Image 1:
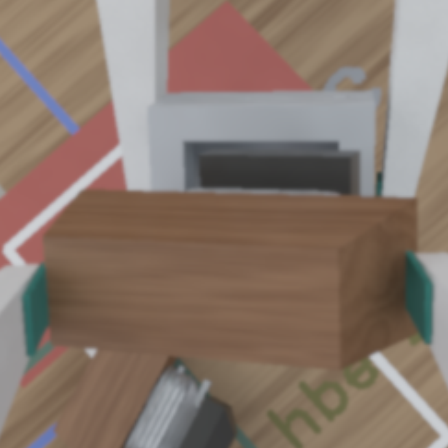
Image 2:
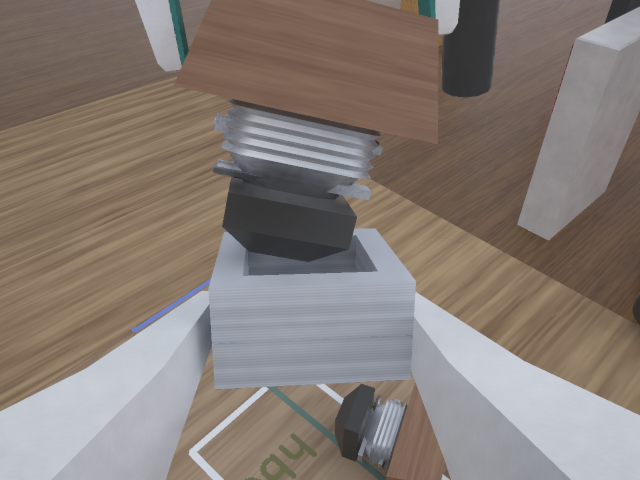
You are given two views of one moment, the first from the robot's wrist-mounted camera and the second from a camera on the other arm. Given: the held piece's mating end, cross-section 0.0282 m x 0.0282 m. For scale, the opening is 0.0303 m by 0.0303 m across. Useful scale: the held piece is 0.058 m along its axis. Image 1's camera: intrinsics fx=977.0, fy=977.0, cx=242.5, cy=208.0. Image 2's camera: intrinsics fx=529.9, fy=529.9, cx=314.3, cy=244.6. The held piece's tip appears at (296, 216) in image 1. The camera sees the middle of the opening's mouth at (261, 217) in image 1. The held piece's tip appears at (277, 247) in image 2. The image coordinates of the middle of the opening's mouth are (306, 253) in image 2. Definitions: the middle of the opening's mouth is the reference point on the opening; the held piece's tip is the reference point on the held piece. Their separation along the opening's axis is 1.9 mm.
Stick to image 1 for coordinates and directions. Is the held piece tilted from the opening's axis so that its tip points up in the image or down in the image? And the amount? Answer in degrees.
Down, 1 deg
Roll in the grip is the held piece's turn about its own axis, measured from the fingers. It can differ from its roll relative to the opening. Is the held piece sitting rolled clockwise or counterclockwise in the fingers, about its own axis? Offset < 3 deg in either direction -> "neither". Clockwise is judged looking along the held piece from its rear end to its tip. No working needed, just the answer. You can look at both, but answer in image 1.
neither
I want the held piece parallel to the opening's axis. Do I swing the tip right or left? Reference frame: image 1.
Left
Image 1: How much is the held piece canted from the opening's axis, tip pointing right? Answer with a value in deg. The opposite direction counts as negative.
13
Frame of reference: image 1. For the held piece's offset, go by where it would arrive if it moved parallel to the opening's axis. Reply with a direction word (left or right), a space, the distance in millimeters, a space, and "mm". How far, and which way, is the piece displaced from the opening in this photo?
right 7.0 mm
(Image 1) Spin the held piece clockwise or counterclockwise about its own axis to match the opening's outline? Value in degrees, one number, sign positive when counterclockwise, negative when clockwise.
-1
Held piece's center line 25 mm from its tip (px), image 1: (257, 246)
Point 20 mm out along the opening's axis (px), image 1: (251, 244)
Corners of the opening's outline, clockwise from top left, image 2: (247, 238), (356, 235), (378, 271), (242, 275)
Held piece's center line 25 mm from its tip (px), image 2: (299, 147)
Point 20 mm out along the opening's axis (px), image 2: (305, 173)
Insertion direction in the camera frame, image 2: [0.00, 0.96, 0.29]
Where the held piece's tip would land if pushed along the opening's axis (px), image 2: (277, 254)
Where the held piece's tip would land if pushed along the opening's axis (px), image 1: (297, 214)
